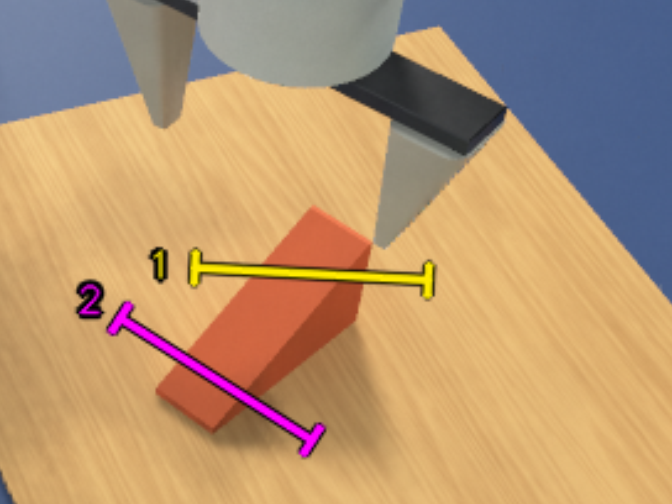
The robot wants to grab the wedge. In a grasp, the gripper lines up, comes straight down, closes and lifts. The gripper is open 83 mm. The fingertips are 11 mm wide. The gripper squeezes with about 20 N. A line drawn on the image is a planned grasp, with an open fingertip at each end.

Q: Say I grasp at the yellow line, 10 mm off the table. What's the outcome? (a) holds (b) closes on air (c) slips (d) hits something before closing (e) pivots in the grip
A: c
